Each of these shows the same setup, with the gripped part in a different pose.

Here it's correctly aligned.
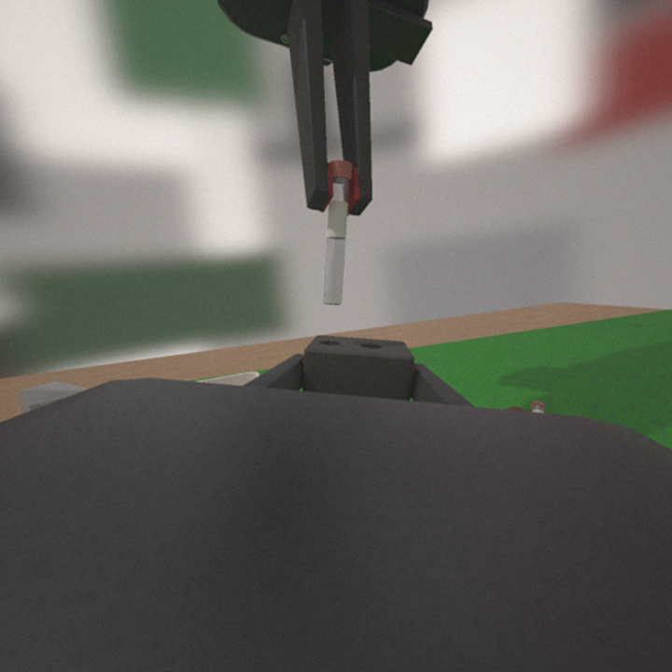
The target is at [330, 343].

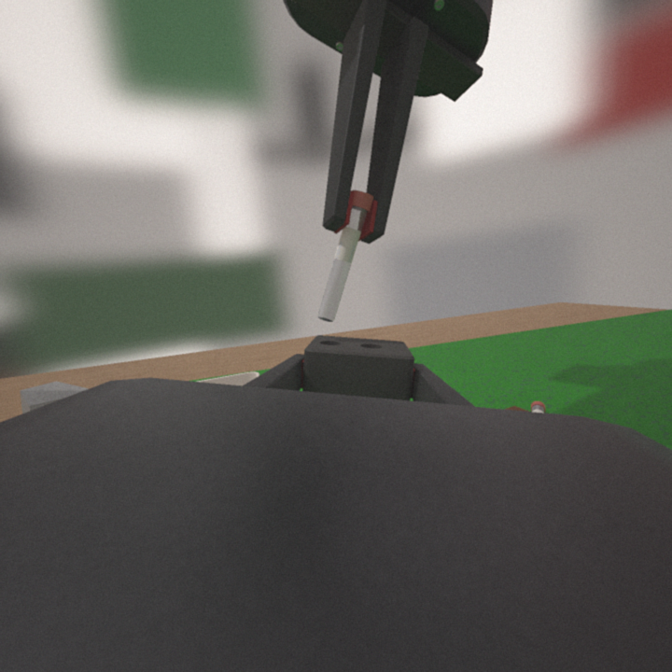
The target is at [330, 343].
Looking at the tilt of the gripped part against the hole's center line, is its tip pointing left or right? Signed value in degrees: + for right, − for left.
-13.2

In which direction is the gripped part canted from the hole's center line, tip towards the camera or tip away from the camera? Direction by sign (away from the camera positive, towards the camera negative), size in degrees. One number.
3.8

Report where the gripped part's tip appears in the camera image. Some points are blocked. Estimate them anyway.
[325, 319]

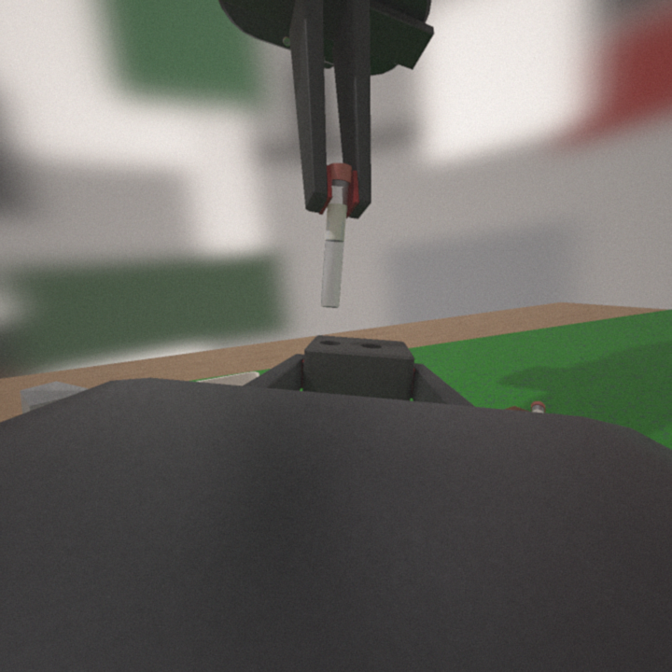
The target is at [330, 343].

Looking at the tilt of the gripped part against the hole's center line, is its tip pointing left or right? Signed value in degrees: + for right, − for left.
-0.9

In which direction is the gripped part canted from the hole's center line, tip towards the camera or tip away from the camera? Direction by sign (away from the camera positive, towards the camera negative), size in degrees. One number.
-0.4

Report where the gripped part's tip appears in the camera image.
[329, 306]

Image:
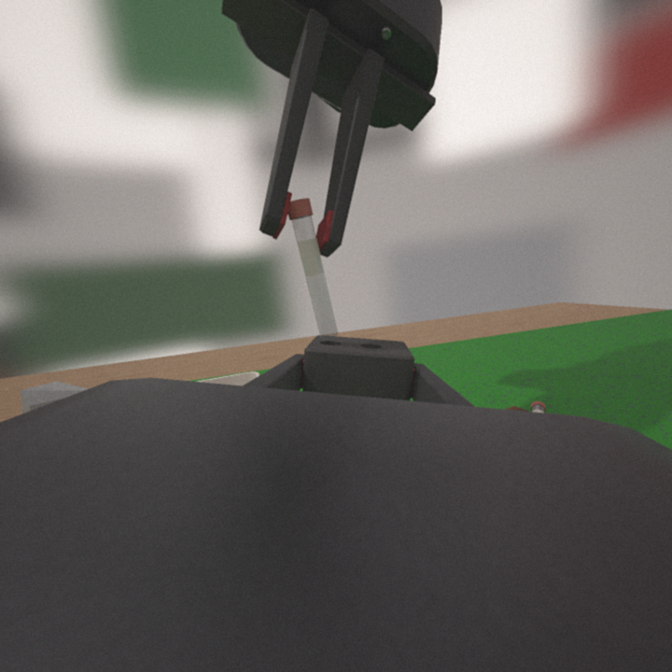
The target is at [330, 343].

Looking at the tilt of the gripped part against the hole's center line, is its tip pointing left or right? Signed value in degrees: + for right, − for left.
15.8

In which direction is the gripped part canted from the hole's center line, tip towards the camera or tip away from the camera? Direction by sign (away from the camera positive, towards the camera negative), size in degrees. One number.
6.9

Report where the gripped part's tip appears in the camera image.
[329, 336]

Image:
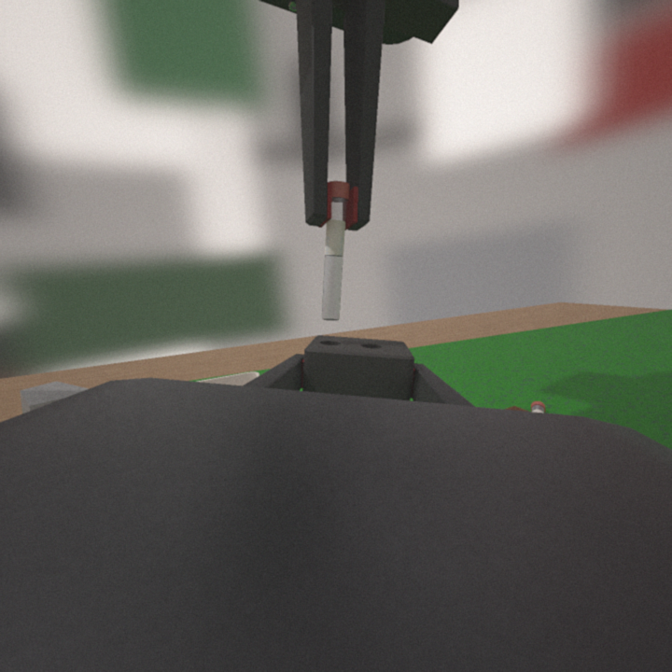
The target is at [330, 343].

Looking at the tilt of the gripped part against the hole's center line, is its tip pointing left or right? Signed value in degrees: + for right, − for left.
0.0

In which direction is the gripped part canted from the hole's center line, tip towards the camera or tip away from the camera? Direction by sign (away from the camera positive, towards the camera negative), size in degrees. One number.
0.0

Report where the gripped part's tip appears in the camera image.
[330, 319]
